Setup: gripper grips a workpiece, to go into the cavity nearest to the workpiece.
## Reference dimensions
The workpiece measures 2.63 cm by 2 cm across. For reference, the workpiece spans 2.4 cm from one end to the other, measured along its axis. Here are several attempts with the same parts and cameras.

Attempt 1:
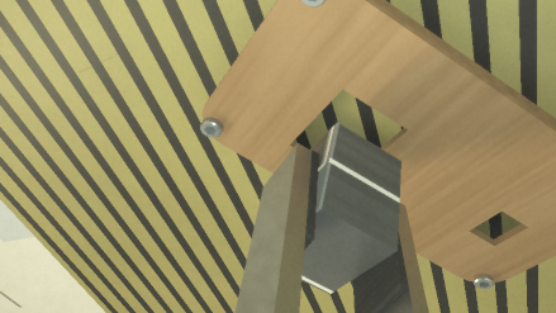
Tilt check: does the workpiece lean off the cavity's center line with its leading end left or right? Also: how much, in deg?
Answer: 0°
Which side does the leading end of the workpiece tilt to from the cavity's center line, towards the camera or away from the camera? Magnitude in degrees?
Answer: 0°
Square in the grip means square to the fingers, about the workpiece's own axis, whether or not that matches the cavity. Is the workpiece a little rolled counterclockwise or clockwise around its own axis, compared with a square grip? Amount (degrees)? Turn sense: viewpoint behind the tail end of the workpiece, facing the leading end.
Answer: 0°
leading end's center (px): [340, 167]
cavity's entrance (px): [346, 137]

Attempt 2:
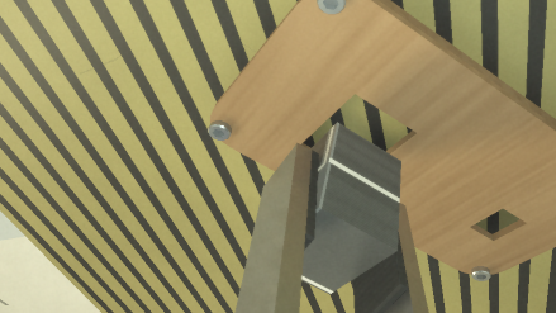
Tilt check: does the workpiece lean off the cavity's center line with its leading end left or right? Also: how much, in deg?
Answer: right, 2°
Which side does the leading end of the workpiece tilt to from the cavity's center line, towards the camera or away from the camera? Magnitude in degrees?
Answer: away, 1°
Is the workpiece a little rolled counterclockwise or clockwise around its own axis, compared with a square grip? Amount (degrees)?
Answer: 0°
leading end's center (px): [340, 167]
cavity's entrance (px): [355, 140]
